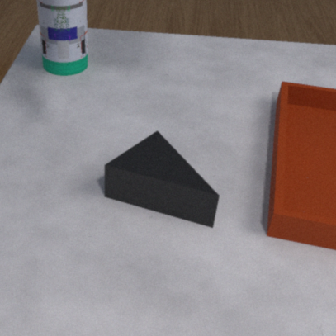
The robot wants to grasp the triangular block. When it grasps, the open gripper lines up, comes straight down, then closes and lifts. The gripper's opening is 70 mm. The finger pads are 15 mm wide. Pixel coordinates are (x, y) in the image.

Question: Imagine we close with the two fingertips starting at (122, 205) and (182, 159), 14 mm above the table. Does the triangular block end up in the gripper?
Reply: Yes.
